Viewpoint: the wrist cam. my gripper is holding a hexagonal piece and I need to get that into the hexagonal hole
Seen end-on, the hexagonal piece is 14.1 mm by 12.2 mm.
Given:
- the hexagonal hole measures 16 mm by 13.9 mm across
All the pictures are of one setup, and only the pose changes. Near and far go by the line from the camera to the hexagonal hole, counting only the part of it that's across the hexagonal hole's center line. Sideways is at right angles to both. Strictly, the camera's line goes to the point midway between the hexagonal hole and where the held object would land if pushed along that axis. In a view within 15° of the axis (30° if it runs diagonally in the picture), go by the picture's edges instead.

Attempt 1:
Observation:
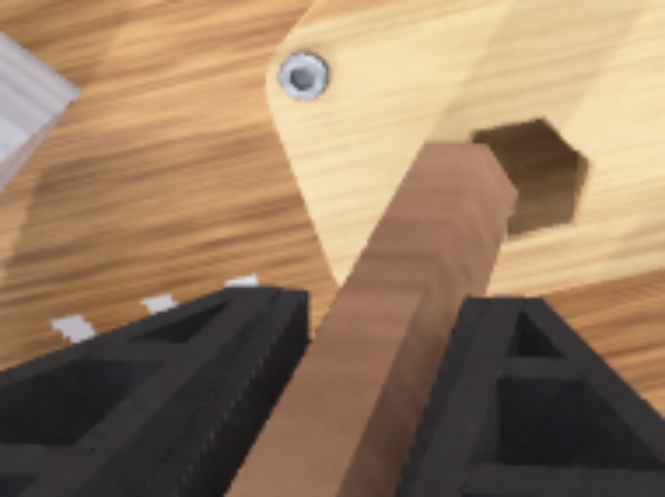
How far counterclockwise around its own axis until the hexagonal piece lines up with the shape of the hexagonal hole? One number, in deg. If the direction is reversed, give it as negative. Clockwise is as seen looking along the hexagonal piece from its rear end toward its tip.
15

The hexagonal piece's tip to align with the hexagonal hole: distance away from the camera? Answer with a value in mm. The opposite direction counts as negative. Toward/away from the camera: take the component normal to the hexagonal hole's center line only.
-2.1

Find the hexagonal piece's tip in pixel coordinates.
(457, 191)

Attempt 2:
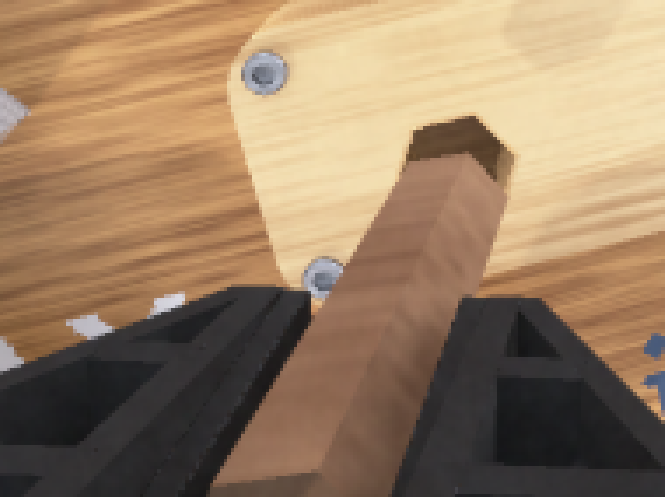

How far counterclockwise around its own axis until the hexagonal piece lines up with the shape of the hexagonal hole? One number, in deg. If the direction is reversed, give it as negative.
2

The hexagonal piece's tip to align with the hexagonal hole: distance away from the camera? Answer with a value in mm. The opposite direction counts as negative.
2.3

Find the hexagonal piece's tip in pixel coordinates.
(450, 206)

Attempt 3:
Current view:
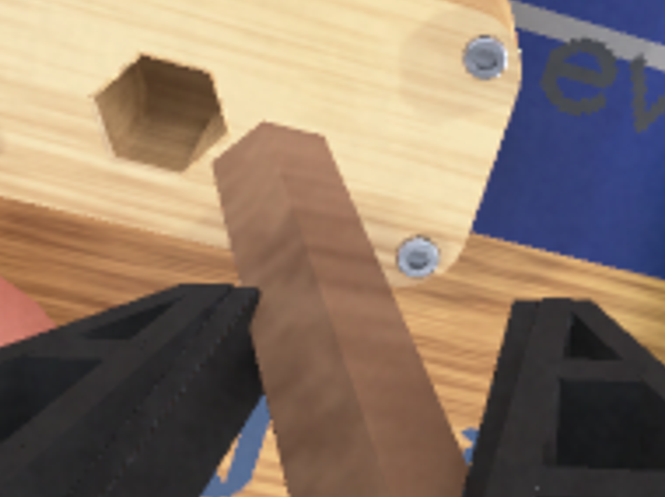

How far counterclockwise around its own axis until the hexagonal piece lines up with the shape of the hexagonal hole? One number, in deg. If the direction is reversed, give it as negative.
5

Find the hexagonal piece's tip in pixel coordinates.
(273, 175)

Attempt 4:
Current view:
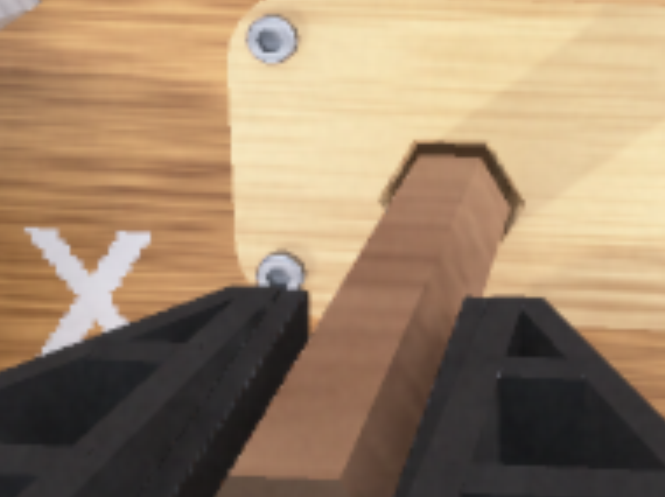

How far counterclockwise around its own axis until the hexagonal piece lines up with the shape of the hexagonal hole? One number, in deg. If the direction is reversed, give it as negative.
0

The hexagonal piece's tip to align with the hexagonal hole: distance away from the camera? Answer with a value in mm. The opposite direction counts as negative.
0.0

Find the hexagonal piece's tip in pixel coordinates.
(449, 206)

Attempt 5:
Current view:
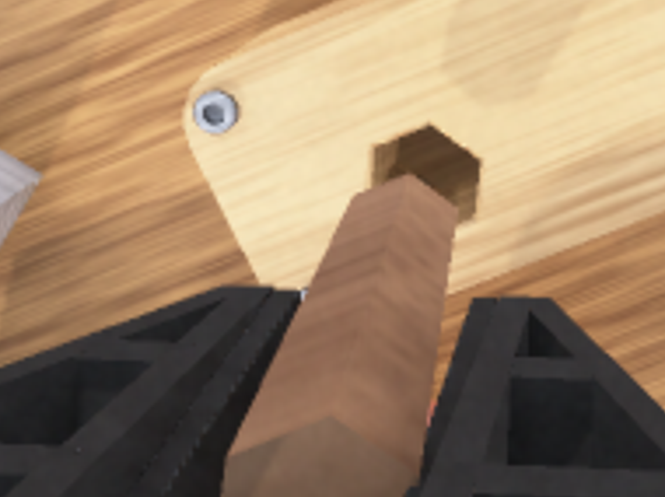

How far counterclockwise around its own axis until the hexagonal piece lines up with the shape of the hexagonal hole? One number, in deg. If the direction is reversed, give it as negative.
2

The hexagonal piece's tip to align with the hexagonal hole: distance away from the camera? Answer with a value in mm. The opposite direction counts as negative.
-0.1

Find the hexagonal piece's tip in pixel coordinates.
(401, 231)

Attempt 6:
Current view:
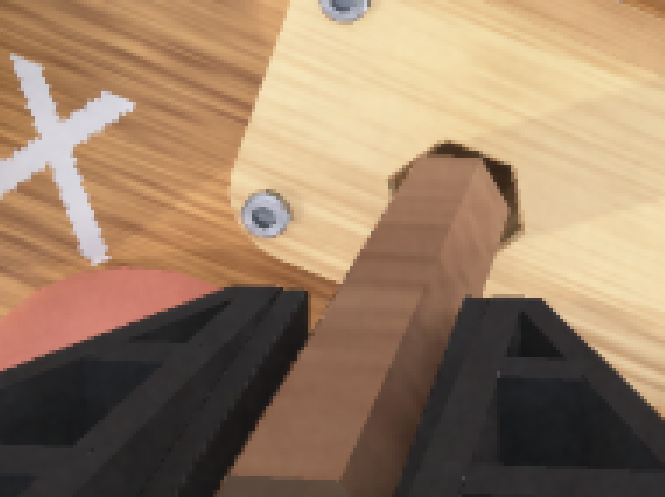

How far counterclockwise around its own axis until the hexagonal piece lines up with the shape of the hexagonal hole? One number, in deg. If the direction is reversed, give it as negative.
-20

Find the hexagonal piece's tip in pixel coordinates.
(449, 206)

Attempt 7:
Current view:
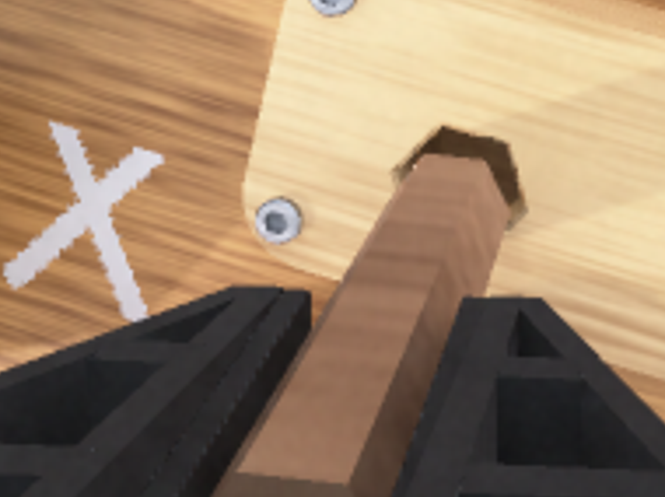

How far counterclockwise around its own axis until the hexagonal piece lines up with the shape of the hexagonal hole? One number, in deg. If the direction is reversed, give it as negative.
-8

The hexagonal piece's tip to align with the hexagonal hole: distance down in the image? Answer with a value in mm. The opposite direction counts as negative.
-0.8

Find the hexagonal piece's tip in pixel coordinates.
(450, 206)

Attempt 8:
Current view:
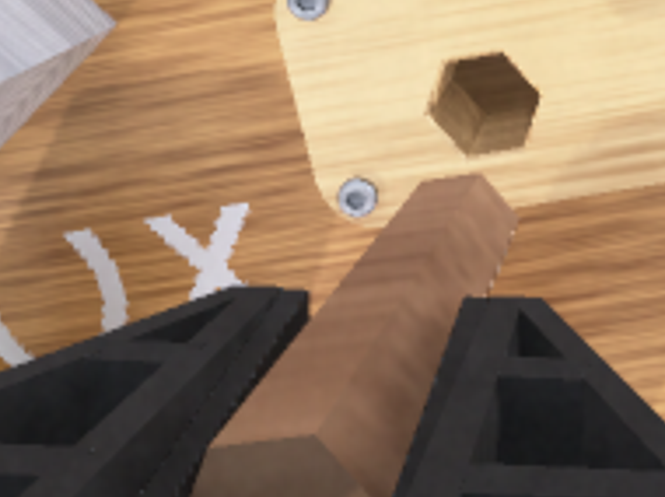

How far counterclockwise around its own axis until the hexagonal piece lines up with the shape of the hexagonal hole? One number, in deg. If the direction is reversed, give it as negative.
1

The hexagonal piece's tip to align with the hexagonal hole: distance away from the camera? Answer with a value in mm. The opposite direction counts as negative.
-5.3

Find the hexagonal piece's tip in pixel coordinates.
(460, 226)
